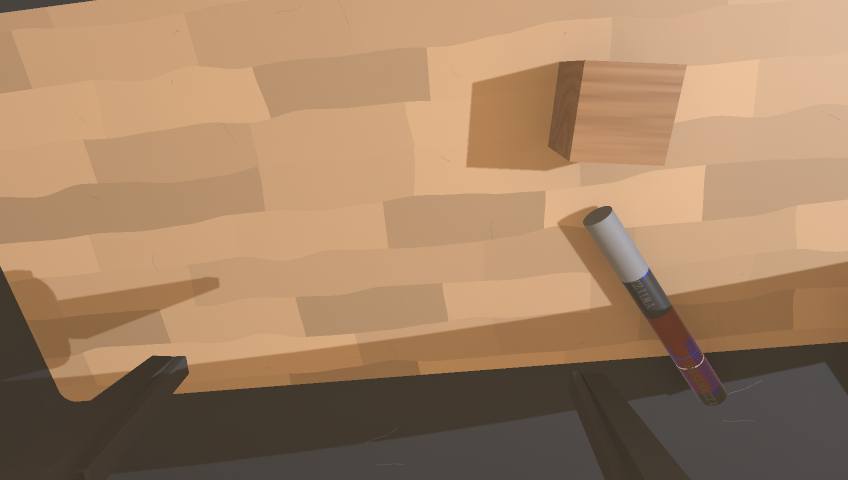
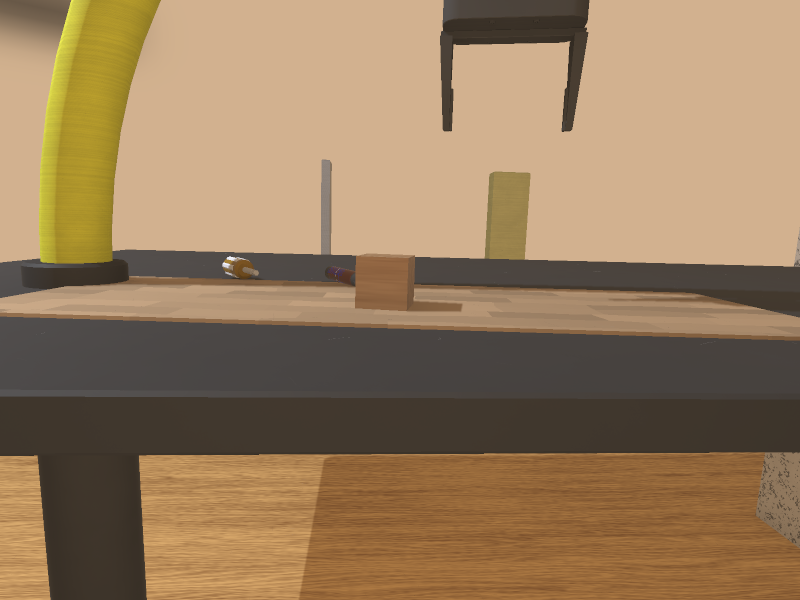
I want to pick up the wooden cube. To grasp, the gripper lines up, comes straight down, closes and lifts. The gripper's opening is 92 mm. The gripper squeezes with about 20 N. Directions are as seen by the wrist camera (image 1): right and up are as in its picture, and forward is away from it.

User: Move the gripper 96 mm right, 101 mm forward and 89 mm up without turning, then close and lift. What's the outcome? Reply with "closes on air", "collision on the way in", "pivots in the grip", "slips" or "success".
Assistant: success

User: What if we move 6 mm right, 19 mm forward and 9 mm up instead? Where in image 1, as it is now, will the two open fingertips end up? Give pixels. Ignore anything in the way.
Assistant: (242, 315) and (567, 328)

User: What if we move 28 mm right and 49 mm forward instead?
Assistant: (338, 326) and (603, 336)

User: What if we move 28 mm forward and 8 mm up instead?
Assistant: (236, 312) and (538, 324)

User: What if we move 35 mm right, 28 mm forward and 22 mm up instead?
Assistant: (349, 267) and (653, 278)

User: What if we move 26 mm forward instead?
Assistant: (233, 340) and (540, 352)

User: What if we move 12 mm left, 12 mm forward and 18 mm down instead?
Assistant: (167, 417) and (509, 431)
